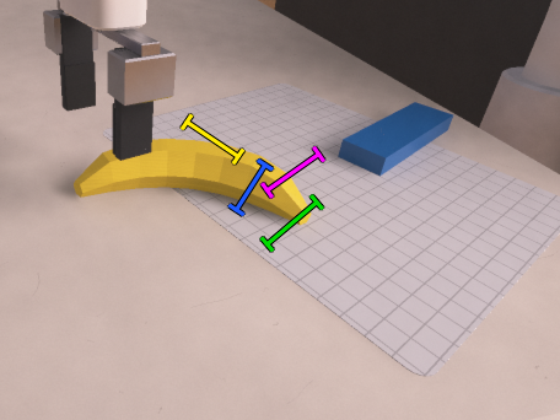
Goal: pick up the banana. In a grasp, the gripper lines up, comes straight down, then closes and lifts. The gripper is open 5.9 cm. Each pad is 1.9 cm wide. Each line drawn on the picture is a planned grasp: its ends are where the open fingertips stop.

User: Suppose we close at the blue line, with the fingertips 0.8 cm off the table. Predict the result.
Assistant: It's held firmly, and lifts cleanly.
